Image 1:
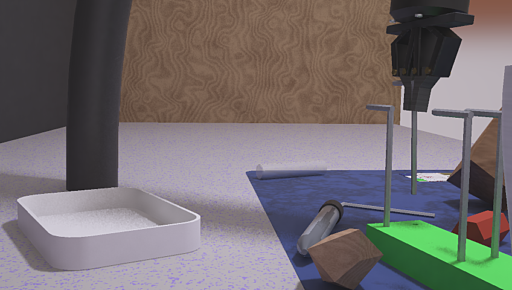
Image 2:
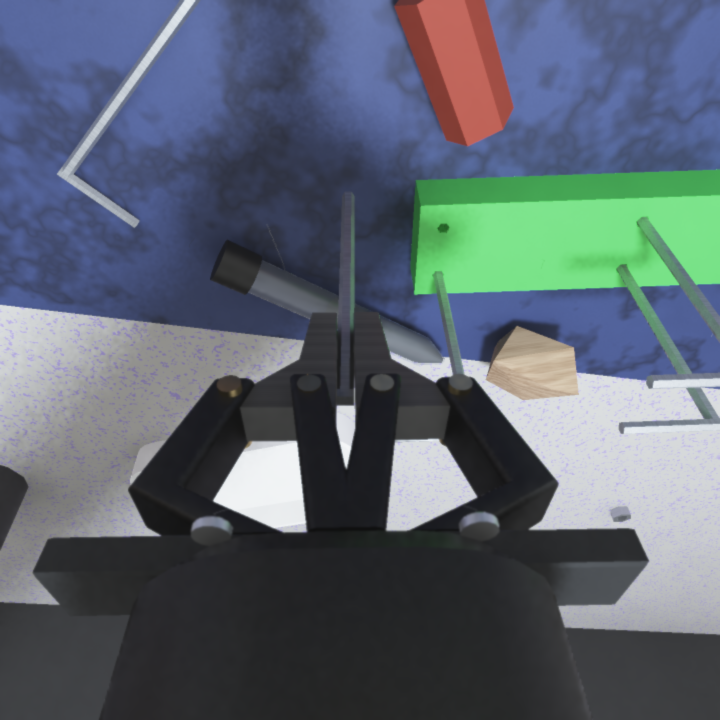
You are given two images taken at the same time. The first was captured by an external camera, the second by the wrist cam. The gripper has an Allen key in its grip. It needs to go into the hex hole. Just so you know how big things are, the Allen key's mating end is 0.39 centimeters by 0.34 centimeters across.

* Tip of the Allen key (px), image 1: [413, 194]
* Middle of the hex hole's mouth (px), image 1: [415, 224]
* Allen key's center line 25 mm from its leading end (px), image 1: [414, 159]
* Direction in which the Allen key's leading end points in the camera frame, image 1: [0.02, 1.00, 0.09]
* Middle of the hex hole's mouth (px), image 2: [443, 228]
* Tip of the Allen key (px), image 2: [348, 195]
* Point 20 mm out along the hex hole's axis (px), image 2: [451, 262]
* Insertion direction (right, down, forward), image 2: [-0.03, -0.74, 0.67]
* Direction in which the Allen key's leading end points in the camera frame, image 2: [-0.01, -0.76, 0.65]
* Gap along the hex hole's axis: 12.0 mm
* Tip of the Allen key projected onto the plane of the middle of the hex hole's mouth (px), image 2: [347, 176]
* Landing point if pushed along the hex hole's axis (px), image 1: [413, 210]
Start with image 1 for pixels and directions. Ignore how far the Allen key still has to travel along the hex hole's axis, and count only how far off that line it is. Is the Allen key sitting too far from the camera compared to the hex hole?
Yes
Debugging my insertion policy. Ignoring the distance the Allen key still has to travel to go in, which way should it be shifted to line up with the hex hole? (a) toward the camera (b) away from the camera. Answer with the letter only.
a
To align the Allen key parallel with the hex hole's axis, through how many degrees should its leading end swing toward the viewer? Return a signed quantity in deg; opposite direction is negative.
0
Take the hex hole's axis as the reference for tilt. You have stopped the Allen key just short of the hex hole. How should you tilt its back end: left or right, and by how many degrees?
Right, 2°
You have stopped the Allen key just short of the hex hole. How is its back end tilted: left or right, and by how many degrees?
Left, 2°
